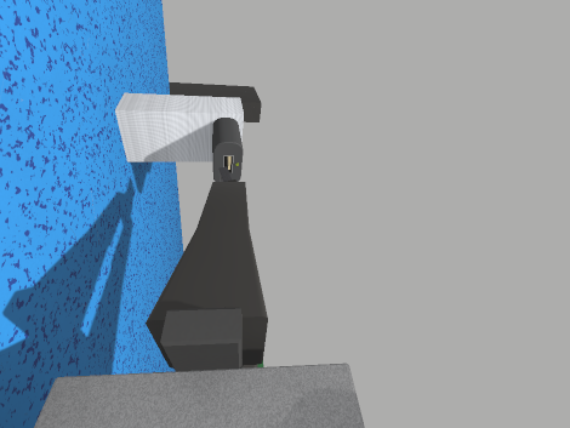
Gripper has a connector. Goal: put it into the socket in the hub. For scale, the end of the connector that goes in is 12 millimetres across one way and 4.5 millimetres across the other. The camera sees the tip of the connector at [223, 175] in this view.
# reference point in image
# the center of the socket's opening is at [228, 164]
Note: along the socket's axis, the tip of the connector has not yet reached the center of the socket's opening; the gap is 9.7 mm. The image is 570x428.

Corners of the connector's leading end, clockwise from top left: [218, 167], [226, 166], [227, 182], [219, 184]
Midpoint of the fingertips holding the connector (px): [230, 201]
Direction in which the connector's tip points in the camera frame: [-0.35, -0.62, 0.71]
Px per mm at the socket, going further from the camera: 1.4
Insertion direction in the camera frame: [-0.16, -0.63, 0.76]
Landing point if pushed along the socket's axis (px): [222, 164]
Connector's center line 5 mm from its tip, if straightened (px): [223, 181]
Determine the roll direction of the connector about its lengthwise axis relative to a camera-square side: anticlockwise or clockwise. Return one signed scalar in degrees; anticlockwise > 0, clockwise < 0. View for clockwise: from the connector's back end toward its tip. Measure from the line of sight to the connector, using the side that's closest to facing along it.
-12
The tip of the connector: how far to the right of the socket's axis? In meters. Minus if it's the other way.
-0.0032
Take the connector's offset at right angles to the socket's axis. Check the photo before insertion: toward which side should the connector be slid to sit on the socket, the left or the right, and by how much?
The right, 3.2 mm
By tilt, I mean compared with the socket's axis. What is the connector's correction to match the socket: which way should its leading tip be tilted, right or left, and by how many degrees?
Right, 11 degrees
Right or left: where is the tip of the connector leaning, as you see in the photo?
left
